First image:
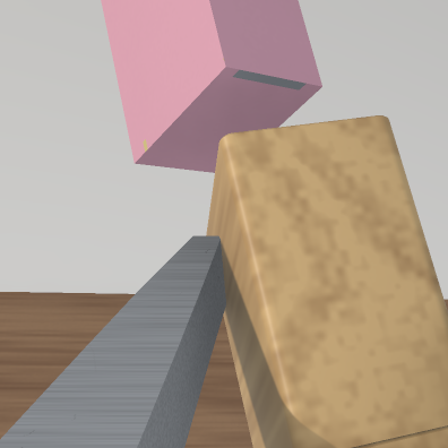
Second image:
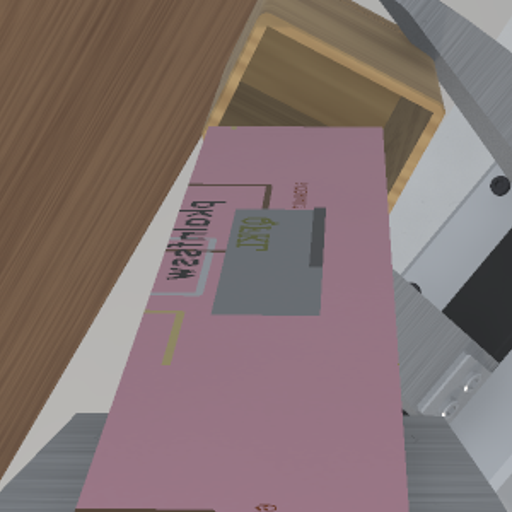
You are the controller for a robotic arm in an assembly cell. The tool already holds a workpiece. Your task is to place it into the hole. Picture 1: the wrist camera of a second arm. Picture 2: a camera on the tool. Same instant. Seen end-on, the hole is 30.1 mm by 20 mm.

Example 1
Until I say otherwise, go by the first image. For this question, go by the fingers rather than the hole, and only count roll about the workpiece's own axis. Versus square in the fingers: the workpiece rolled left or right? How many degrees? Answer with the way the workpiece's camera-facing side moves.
0 deg
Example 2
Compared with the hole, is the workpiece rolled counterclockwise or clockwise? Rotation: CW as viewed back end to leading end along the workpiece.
Counterclockwise
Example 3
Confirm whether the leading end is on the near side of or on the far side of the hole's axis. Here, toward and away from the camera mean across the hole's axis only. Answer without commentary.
Near side
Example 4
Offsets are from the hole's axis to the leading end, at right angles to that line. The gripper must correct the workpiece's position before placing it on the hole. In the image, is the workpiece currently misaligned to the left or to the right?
To the left
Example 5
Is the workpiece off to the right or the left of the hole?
It's off to the left.
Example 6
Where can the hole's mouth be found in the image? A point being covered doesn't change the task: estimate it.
(290, 181)
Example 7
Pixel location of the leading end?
(226, 125)
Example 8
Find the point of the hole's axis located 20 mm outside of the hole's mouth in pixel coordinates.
(260, 67)
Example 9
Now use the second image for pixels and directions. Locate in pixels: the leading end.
(296, 179)
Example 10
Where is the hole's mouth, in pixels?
(322, 124)
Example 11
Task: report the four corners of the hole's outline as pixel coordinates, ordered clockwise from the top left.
(267, 25), (433, 112), (375, 217), (213, 135)
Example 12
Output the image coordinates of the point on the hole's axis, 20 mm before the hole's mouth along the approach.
(320, 157)
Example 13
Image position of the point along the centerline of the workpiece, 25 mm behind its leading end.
(289, 229)
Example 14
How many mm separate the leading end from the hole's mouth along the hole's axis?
11.0 mm
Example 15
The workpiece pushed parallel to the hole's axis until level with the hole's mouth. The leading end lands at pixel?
(298, 160)
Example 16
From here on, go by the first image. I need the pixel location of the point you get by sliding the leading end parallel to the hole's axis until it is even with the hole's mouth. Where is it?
(242, 190)
